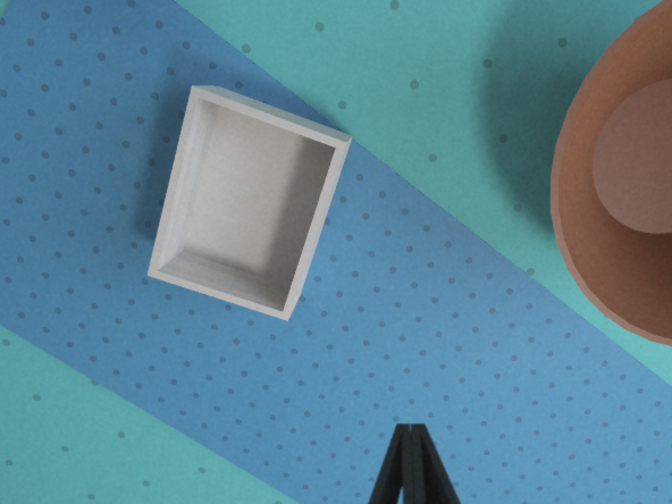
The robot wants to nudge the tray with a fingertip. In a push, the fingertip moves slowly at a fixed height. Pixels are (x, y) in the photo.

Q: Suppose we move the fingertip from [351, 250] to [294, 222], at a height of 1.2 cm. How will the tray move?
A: It slides along with almost no turn.
